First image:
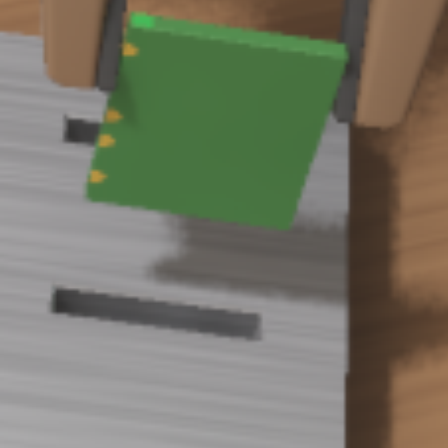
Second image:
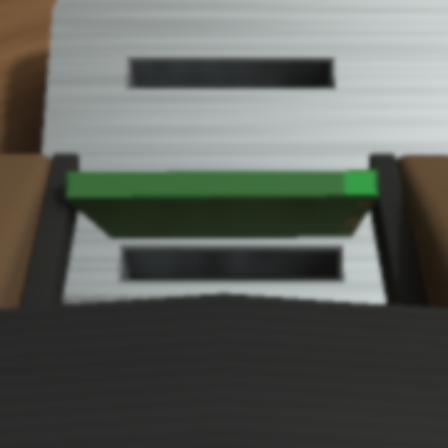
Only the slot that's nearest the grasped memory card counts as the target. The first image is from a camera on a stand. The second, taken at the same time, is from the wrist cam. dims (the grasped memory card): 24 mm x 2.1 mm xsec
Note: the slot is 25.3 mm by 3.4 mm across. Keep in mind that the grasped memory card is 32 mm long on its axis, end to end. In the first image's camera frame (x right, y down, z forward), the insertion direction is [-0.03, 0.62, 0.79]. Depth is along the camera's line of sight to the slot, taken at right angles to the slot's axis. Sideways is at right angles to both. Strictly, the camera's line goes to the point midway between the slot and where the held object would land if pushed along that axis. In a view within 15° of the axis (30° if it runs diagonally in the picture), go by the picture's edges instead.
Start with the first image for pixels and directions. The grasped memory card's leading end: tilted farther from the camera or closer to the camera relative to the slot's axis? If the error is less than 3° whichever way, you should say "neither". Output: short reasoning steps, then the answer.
Leading end at [186, 209]
30 mm back along its center line: [235, 45]
If it were straight, that would be at [226, 80]
The difference has a component of 38.1 px farther from the camera
At about 7.77 px/mm, that's 38.1 / 7.77 = 4.9 mm
Its rear end leans asin(4.9 / 30) = 9° that way, so its leading end points closer to the camera
So: closer
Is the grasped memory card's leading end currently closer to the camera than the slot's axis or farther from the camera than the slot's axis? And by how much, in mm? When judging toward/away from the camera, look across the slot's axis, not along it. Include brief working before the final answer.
The first image: leading end at [186, 209], slot at [157, 311]
The second image: leading end at [231, 228], slot at [231, 263]
Let g be the gap along the axis, d the offset away from the first image's camera, and s the offset to the right in the first image
s ≈ -0.4 mm
In the first image it looks 12.3 mm out along the axis: 0.46 g + 0.89 d = 12.3
In the second image it looks 3.4 mm out along the axis: 0.24 g - 0.95 d + 0.19 s = 3.4
Solving: g = 22.7 mm, d = 2.1 mm
So: farther, 2.1 mm
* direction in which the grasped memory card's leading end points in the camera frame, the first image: [-0.08, 0.73, 0.68]
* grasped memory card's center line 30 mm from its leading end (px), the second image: [221, 187]
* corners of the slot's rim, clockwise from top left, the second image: [123, 249], [339, 249], [340, 278], [121, 278]
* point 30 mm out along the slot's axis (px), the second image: [232, 187]
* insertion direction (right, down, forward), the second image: [0.00, 0.49, 0.87]
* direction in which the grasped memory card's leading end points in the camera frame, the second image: [0.03, 0.34, 0.94]
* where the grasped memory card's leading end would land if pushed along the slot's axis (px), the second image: [230, 281]
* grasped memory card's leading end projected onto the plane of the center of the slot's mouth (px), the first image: [159, 296]
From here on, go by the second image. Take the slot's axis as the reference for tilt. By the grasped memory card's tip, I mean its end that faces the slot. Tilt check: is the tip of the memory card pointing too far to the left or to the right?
right
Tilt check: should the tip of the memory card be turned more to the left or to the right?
left
